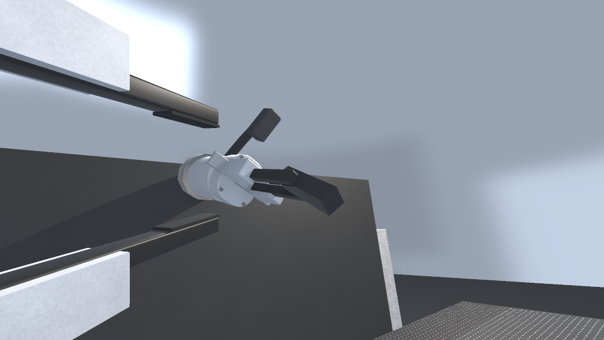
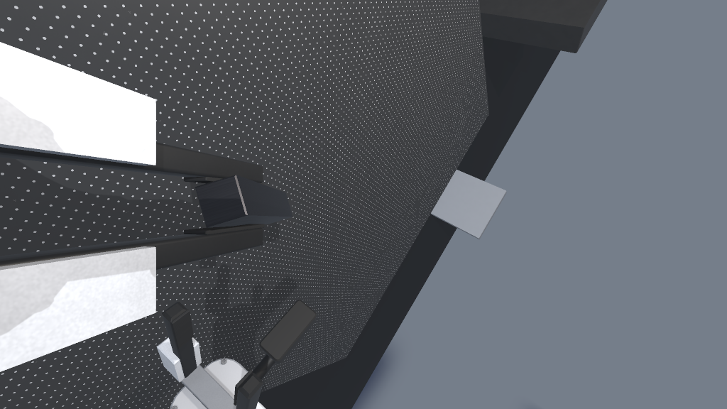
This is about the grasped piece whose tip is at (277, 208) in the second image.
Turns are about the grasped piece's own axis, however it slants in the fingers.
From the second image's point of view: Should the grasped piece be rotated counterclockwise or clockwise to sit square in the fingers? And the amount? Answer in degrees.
17° clockwise

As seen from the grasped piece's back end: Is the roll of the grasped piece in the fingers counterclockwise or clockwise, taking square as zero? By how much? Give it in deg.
17° counterclockwise

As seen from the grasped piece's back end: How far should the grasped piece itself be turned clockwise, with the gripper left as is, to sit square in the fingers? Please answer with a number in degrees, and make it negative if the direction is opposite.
17

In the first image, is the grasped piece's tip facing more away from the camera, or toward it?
Toward

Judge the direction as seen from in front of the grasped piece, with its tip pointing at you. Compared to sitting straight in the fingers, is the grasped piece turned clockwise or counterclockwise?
Clockwise
